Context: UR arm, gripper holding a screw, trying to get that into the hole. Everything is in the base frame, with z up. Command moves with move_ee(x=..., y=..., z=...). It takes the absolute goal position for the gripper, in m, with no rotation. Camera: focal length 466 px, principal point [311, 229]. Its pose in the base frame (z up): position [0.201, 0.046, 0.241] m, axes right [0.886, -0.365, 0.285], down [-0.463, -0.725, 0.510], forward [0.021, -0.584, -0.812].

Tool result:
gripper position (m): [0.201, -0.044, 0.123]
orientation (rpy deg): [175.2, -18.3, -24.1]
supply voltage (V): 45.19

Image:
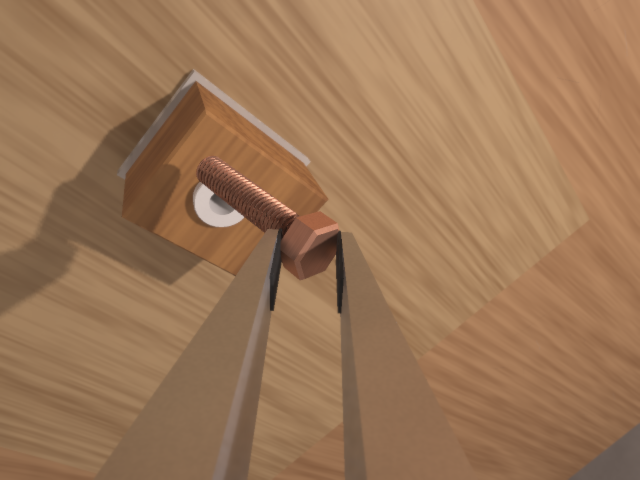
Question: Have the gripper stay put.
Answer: move_ee(x=0.201, y=-0.044, z=0.123)
